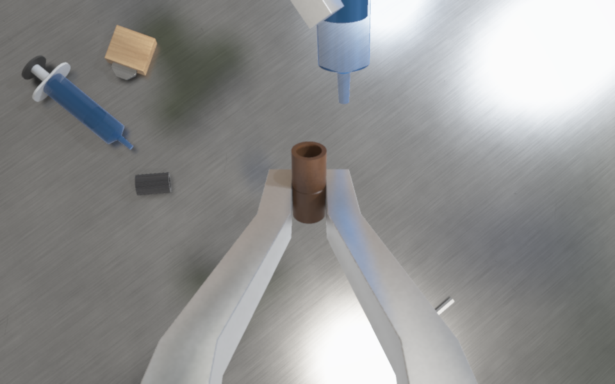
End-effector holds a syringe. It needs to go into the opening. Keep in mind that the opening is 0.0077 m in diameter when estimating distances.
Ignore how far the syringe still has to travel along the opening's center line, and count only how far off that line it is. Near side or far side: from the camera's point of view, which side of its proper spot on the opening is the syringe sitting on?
Far side
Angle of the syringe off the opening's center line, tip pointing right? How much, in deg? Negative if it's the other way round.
2
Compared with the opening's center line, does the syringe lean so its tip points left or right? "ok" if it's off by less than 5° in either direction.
ok
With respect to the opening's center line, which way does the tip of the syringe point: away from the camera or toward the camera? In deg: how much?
1° toward
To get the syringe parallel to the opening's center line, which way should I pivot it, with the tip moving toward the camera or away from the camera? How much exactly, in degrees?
1° away
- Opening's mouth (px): x=308, y=150
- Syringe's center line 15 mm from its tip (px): x=343, y=58
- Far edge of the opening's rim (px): x=309, y=143
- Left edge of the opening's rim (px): x=295, y=150
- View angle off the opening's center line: 58°
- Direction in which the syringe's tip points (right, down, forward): [0.04, 0.82, 0.58]
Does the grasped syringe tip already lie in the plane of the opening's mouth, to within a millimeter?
Yes
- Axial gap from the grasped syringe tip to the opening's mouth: 1 mm
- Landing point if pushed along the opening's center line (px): x=343, y=103
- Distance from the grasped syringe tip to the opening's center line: 32 mm
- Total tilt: 3°
